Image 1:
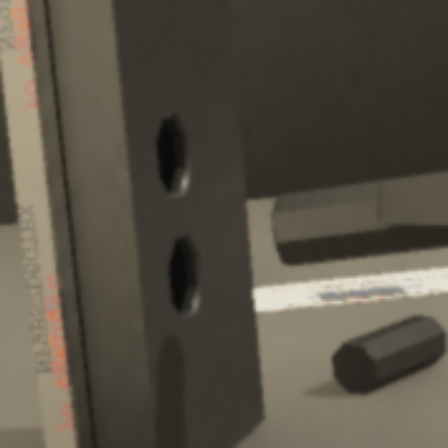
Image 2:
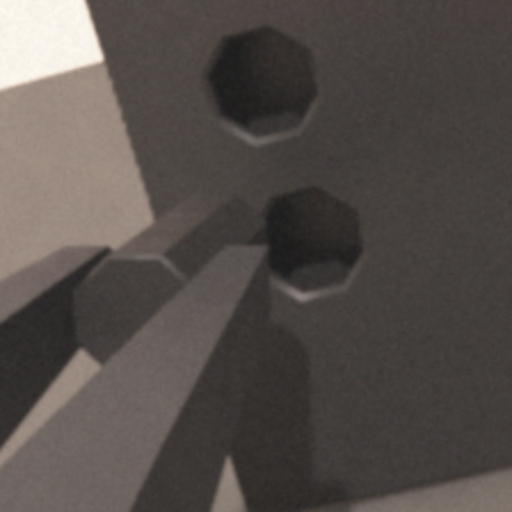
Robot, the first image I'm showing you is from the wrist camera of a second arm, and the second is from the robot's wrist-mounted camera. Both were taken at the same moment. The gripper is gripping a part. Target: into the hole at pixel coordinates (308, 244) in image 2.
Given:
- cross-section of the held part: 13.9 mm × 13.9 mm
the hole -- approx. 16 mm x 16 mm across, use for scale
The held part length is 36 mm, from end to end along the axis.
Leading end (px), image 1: (282, 231)
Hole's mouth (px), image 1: (185, 277)
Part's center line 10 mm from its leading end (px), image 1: (331, 225)
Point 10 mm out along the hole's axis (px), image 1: (229, 275)
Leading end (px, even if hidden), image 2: (218, 242)
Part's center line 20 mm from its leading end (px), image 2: (177, 279)
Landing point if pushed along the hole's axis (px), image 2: (257, 194)
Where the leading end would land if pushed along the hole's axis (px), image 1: (171, 236)

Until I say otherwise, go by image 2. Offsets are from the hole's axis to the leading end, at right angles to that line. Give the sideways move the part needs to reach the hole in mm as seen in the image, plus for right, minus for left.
+7.6 mm

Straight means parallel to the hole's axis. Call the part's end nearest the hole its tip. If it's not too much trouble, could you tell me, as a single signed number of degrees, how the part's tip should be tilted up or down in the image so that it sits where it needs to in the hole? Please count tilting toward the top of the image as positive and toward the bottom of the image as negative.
+4.9°

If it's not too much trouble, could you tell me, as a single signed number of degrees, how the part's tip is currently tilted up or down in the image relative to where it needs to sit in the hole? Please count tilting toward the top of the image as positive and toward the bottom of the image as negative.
-4.9°

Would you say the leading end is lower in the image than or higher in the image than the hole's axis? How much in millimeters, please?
8.1 mm higher

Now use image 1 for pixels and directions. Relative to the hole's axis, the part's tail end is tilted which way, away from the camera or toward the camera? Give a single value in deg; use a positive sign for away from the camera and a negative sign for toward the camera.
+1.1

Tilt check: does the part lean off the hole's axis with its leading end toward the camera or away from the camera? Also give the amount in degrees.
1.1 degrees toward
